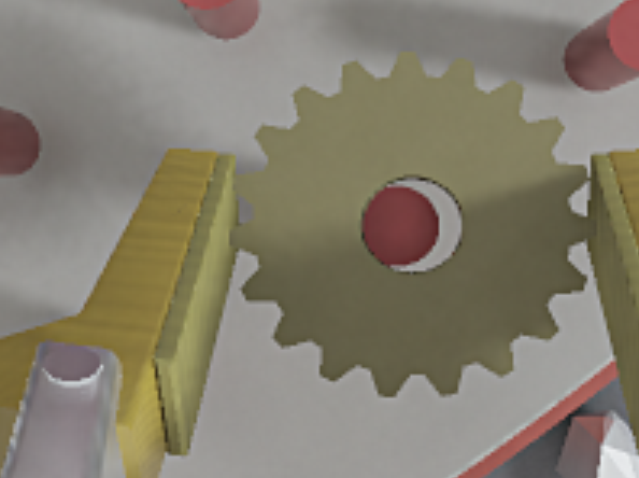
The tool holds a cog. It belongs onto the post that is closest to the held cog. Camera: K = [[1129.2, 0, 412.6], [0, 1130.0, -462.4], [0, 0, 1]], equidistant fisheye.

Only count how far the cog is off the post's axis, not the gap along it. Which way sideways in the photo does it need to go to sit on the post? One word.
left

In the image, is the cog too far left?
No

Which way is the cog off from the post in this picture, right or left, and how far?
Right, 0.9 mm
